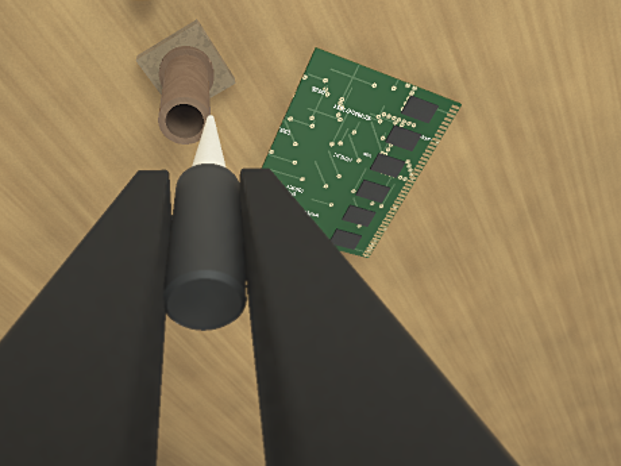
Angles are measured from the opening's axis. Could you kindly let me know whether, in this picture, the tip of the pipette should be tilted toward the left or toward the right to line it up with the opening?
The tip should be tilted toward the left.
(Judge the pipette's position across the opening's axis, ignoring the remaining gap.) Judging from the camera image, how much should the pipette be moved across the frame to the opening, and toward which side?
8 mm toward the left
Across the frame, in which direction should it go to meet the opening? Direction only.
left
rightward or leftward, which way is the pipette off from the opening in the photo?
rightward
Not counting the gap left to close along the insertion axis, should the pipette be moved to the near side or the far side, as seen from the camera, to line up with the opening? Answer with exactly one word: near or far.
far
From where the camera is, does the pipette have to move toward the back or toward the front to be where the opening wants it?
back
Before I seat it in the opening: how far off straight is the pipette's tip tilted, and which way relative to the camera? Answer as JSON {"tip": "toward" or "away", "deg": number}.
{"tip": "toward", "deg": 2}
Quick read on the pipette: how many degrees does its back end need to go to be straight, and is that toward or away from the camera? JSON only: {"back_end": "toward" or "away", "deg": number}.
{"back_end": "toward", "deg": 2}
